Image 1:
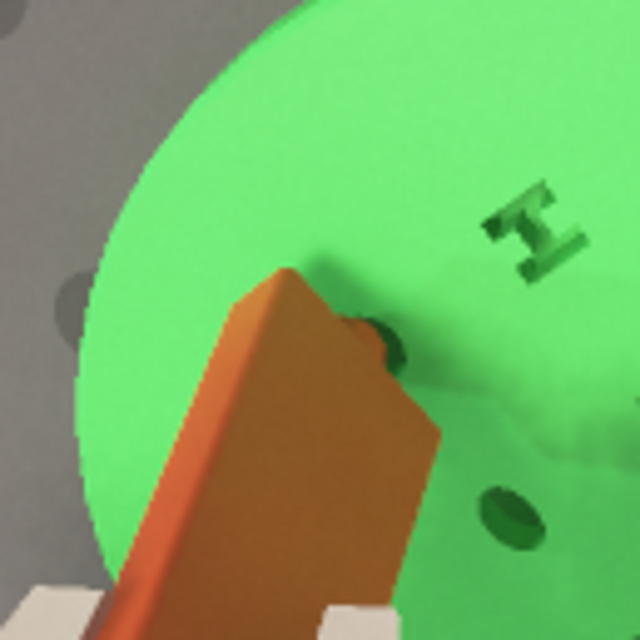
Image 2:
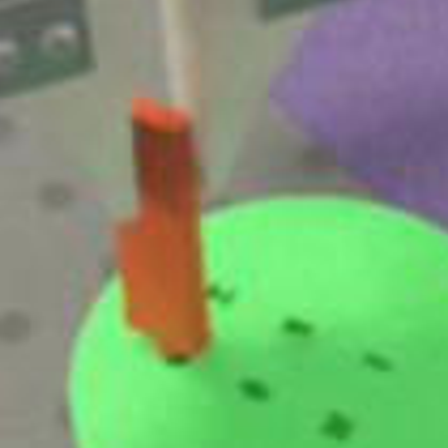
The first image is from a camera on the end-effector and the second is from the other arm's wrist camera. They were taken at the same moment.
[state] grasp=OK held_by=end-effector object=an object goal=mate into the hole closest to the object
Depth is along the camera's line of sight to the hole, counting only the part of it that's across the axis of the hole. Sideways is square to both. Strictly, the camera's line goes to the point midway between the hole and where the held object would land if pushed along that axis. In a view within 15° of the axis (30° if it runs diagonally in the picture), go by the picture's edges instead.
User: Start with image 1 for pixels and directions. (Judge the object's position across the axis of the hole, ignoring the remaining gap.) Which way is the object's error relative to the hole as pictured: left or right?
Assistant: Left

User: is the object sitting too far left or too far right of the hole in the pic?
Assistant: too far left

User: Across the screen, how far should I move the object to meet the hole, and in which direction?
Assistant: 1.5 mm to the right

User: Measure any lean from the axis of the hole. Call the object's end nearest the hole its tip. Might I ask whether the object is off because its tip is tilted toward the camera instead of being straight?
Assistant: No

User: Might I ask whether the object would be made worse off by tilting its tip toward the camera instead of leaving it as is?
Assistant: No

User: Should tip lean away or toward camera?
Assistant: toward

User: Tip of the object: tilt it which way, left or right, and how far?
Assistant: 2° to the right

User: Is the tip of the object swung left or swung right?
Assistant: It's swung left.
